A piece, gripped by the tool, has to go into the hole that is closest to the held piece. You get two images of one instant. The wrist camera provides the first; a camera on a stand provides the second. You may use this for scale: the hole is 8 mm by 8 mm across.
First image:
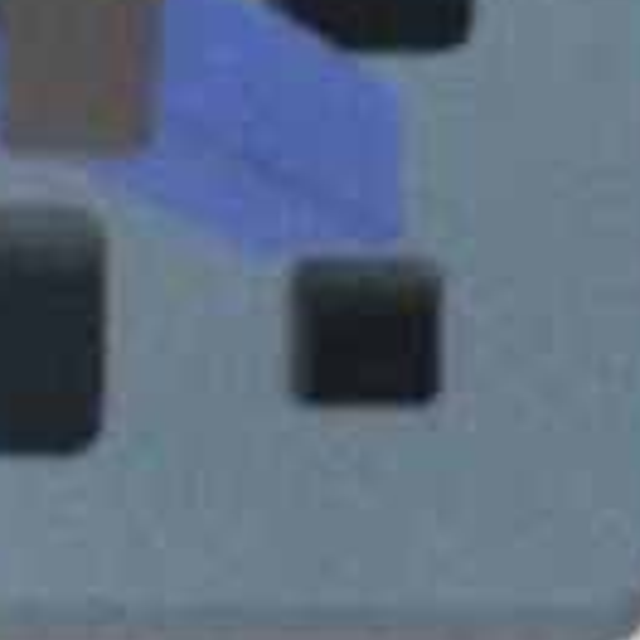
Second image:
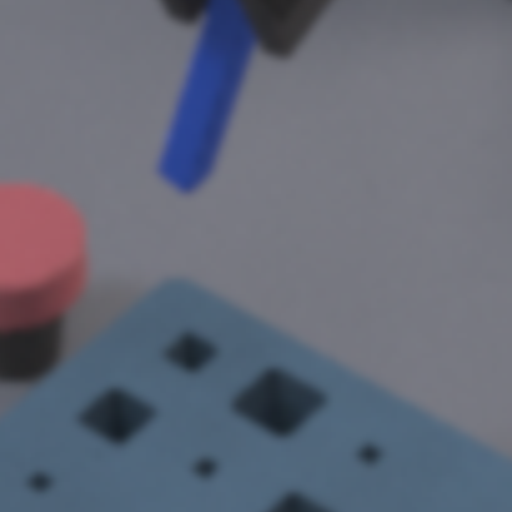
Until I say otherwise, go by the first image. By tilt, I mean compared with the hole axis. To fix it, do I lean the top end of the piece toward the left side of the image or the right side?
Right side
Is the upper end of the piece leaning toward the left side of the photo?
Yes
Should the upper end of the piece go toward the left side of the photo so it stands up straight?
No
